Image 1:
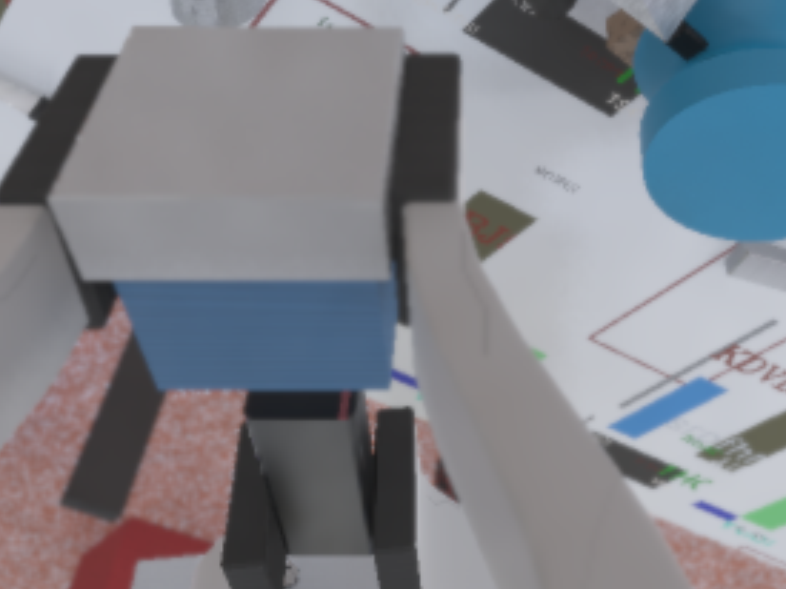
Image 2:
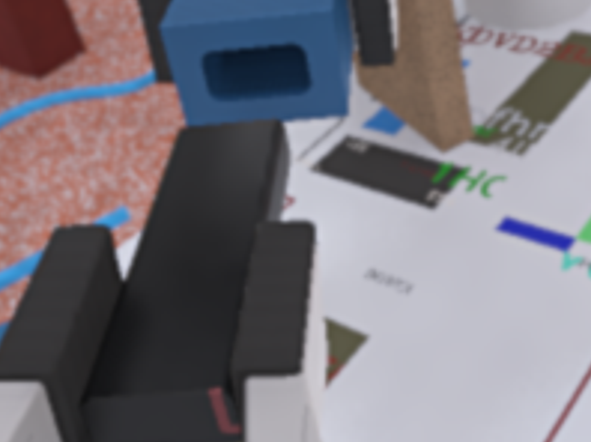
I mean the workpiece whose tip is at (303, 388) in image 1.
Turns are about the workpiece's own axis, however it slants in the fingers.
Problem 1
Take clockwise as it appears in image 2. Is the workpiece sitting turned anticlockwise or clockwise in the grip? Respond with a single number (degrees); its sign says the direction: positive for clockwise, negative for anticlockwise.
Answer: -5

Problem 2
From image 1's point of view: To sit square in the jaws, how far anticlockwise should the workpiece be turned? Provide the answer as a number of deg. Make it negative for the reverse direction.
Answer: 5
